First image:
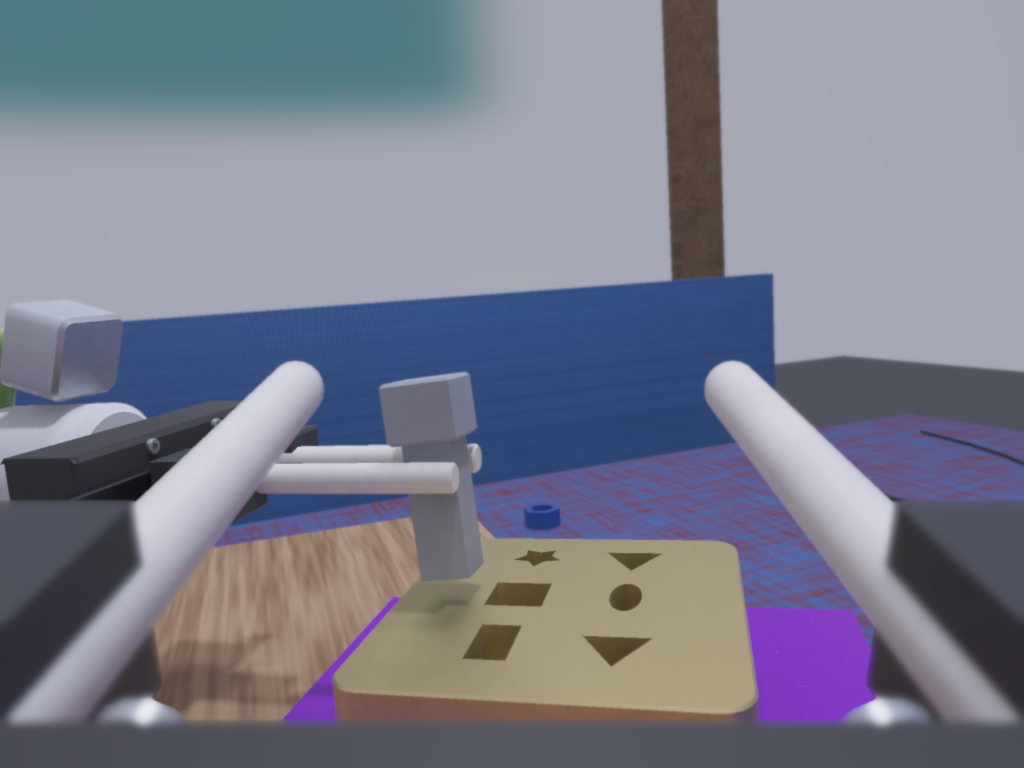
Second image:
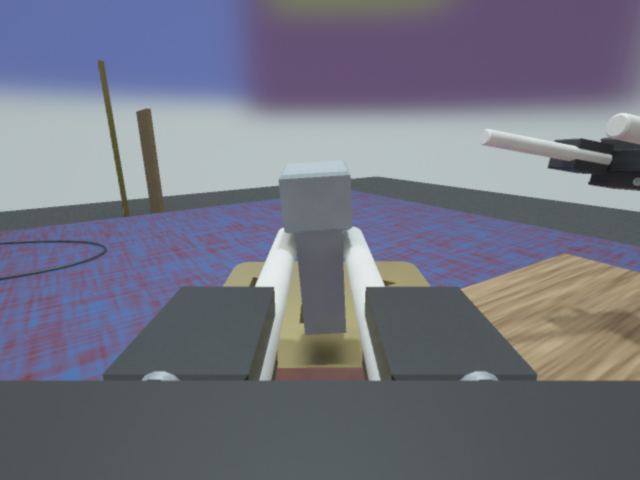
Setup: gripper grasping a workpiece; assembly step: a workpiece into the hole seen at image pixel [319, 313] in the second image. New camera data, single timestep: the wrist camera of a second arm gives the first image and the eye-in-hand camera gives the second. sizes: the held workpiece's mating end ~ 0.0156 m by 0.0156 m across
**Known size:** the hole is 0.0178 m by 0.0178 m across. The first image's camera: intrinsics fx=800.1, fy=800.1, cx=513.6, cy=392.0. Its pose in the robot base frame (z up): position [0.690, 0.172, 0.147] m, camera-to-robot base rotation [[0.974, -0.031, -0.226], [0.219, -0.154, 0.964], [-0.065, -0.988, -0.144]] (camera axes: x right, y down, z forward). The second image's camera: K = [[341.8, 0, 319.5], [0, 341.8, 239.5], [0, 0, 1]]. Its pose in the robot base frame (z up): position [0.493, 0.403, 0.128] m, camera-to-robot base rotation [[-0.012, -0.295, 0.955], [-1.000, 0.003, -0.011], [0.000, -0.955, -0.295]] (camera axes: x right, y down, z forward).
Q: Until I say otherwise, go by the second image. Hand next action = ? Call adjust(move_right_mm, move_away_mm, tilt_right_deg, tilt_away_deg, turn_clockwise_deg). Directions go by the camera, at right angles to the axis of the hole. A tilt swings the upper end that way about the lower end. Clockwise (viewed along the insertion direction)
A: adjust(-2.4, 19.9, 4, 5, -1)
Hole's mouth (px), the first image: (518, 594)
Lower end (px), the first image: (453, 571)
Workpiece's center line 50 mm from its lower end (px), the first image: (430, 413)
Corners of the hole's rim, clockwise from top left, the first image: (497, 582), (551, 583), (541, 606), (483, 605)
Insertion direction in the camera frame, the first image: [0.07, 0.99, 0.14]
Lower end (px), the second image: (325, 321)
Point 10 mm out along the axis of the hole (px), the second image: (319, 293)
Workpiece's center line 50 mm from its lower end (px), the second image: (316, 199)
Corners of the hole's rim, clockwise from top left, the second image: (301, 304), (337, 304), (340, 323), (299, 323)
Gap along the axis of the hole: 8 mm
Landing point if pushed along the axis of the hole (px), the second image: (325, 338)
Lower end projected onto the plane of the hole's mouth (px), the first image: (455, 595)

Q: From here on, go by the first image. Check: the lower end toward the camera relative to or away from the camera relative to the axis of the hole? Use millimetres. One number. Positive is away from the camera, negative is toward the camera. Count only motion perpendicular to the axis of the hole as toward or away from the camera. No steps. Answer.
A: 4
